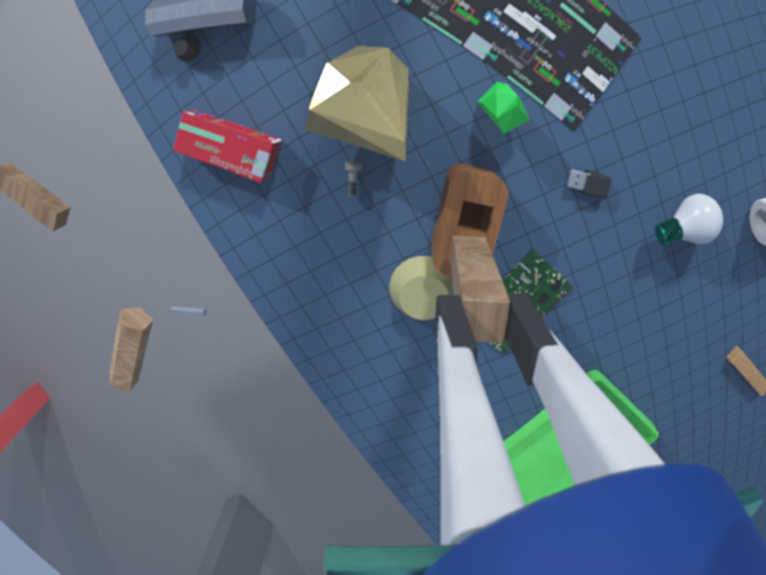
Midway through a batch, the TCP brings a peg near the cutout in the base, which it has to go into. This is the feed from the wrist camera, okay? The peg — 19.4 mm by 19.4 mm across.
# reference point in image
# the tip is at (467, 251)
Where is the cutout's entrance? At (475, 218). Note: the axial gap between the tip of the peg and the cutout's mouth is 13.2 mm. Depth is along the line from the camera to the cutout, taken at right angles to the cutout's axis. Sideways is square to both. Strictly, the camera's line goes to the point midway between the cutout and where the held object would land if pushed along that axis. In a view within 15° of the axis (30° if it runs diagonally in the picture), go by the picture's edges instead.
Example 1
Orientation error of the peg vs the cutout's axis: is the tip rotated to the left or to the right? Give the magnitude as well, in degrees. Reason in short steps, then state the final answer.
Tip at (467, 251)
50 mm back along its center line: (475, 283)
If it were straight, that would be at (479, 285)
The difference has a component of 2.5 px to the left
At about 1.98 px/mm, that's 2.5 / 1.98 = 1.3 mm
Its rear end leans asin(1.3 / 50) = 1° that way, so its tip points to the right
=> 1 deg right
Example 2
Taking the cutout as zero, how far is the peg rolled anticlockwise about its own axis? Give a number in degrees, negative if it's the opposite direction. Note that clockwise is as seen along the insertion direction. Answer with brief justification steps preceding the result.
Across its tip, its midline runs from (452, 250) to (483, 252)
Matched to the cutout, that would run from (453, 248) to (482, 255)
So it's rolled about 10° anticlockwise
=> 10
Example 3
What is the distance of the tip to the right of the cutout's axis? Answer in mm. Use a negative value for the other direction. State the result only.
-11.8
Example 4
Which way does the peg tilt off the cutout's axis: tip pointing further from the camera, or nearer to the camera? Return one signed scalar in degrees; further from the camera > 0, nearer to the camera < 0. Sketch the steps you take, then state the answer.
If it were straight, the peg would be seen about 21° from end-on
It's seen about 19° from end-on
Its rear end leans 21 - 19 = 2° nearer to the camera, so its tip points further from the camera
=> 2
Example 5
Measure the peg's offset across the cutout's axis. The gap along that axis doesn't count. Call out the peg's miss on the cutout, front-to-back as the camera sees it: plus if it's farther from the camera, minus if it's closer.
+13.5 mm
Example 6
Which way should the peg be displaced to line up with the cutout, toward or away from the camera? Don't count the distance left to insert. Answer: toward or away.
toward
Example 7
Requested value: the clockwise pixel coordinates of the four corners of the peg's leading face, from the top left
(453, 236), (484, 237), (481, 266), (451, 265)
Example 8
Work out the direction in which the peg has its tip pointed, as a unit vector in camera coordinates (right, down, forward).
[0.11, -0.41, 0.90]
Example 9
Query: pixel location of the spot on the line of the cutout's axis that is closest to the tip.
(478, 224)
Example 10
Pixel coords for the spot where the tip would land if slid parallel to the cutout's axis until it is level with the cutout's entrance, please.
(465, 244)
